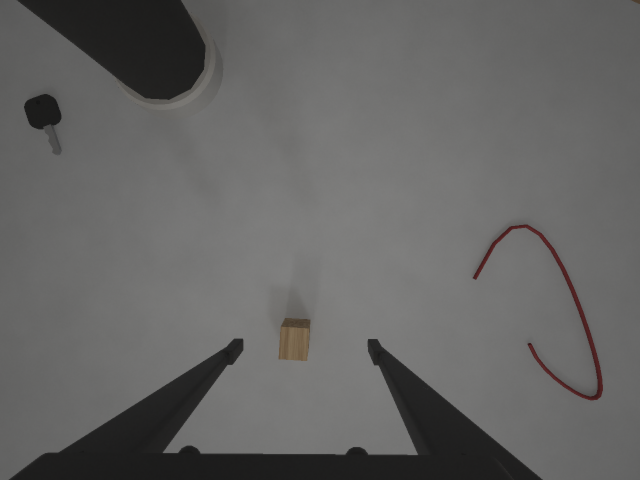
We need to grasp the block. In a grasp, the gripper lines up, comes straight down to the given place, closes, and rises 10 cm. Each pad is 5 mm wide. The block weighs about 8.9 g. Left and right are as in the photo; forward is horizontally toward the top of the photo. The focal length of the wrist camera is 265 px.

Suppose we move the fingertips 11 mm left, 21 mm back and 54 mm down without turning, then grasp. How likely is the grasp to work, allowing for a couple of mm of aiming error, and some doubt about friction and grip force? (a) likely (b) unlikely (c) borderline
c

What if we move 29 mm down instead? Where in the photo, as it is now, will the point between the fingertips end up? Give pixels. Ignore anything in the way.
(308, 329)

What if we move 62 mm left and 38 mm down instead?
(225, 324)
